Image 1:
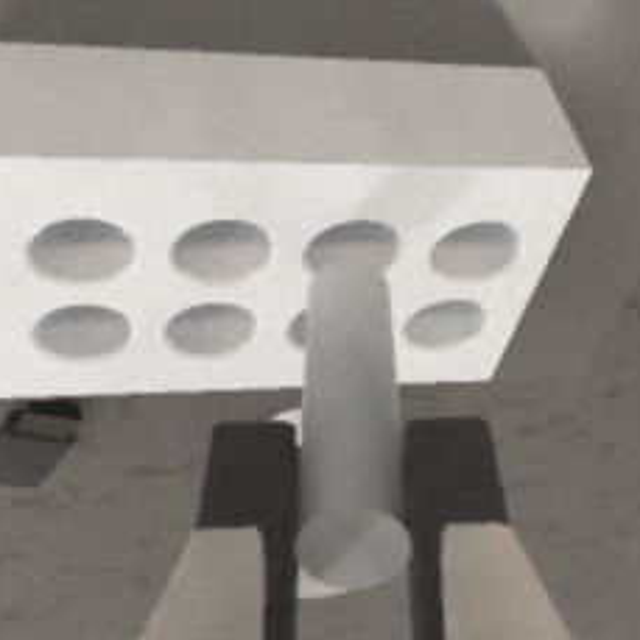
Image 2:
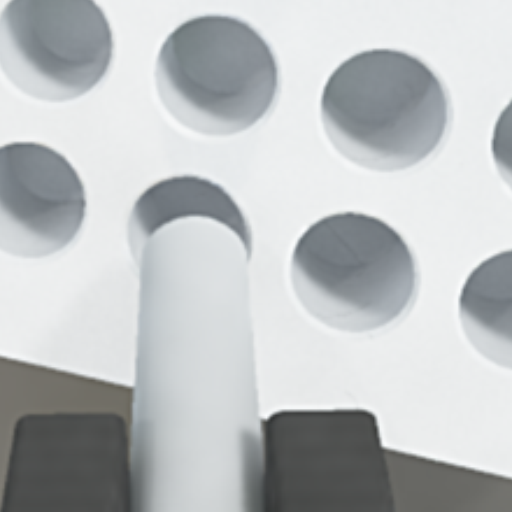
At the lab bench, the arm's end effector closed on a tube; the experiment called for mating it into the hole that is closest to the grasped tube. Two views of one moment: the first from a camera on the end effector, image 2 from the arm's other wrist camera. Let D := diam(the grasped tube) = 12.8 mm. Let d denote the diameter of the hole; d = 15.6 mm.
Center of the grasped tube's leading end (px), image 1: [348, 290]
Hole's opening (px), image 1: [354, 254]
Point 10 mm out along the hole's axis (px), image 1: [363, 309]
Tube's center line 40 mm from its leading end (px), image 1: [352, 542]
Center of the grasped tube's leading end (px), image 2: [193, 255]
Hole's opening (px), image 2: [186, 238]
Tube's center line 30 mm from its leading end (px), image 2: [197, 482]
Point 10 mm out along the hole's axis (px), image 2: [175, 276]
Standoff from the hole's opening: 5.9 mm
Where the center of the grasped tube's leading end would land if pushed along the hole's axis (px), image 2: [199, 233]
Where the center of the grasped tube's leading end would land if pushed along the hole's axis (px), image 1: [344, 257]

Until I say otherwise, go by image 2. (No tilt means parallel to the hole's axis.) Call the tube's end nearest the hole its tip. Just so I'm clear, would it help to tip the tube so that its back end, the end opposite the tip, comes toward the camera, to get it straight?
Yes

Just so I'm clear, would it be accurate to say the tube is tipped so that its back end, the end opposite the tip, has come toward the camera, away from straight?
No

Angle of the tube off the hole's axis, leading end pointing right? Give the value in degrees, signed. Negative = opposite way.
-10

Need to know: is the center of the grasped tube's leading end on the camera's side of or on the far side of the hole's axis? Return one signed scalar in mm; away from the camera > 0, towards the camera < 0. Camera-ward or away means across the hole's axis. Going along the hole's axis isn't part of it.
-1.1

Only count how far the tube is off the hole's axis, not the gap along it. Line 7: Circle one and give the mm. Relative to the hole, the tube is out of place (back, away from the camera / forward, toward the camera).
Forward, toward the camera, 1.1 mm

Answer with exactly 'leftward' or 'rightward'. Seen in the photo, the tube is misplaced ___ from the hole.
rightward

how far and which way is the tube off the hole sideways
1.5 mm right

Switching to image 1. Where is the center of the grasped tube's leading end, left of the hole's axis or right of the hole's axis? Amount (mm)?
Left, 1.7 mm

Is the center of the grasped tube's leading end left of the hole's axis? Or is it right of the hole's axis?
Left
